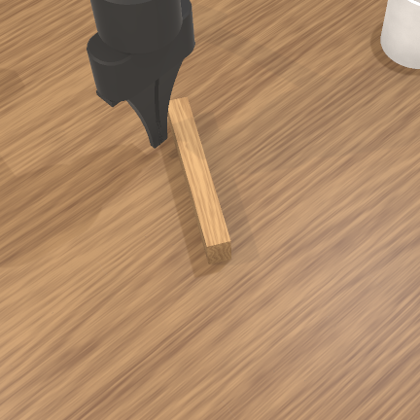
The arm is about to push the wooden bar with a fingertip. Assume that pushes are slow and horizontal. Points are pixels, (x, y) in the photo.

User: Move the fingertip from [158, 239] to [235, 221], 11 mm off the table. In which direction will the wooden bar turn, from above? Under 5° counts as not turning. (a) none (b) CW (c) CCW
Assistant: c
